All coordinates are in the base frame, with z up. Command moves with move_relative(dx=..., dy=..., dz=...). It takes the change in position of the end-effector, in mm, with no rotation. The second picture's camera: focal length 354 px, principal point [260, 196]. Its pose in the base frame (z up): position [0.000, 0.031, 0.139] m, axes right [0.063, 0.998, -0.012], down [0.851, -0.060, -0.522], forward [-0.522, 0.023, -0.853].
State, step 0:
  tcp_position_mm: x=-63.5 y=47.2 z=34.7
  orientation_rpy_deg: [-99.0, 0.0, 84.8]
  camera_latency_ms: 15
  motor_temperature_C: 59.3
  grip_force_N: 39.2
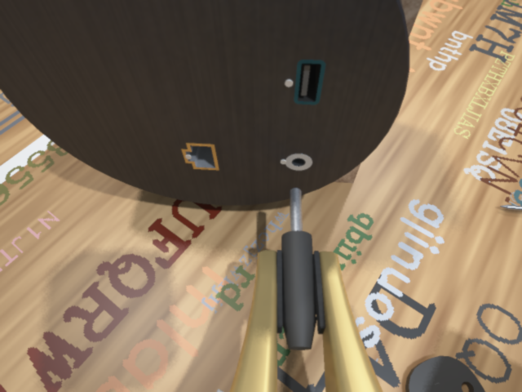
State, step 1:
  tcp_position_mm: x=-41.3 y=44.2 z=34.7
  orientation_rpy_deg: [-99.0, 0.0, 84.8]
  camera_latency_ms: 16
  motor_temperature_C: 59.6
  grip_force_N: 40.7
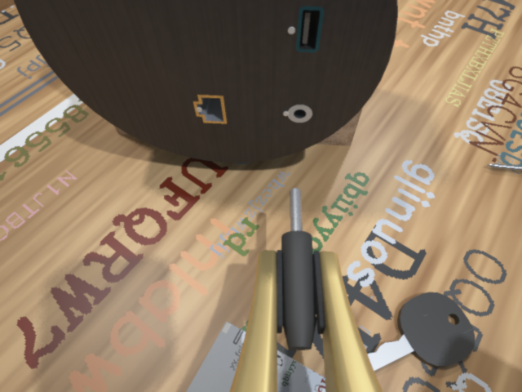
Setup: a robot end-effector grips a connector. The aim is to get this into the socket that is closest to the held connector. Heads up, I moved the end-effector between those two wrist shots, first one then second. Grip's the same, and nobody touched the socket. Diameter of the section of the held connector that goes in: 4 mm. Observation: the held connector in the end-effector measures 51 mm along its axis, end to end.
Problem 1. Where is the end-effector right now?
x=-41.3 y=44.2 z=34.7

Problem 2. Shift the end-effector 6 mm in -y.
move_relative(dx=0.0, dy=-6.0, dz=0.0)

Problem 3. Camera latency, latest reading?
16 ms

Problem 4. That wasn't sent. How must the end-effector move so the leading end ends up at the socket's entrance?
move_relative(dx=-28.1, dy=4.3, dz=8.0)
